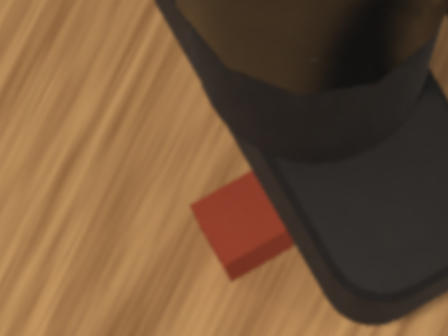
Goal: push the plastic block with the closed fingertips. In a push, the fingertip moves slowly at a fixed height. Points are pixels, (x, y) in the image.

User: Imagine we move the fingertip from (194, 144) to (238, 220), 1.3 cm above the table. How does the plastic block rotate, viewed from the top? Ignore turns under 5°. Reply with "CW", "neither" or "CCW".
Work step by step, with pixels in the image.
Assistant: In the image, it goes mostly down.
The center of mass is at (243, 227).
The push's line passes through the center of mass.
Pushing down, through the center of mass, slides it with almost no turn.
Answer: neither
